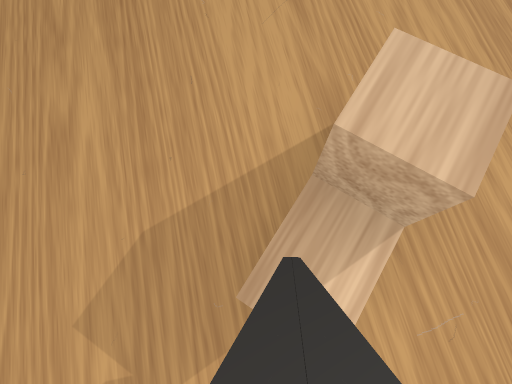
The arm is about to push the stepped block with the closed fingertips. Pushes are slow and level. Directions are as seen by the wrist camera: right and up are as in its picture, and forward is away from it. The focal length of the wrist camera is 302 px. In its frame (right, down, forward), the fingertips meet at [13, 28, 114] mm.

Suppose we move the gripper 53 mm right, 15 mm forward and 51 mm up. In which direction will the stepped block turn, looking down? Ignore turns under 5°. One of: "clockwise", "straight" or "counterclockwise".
straight

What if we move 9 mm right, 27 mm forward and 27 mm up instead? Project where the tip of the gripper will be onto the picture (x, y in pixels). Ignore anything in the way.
[302, 192]
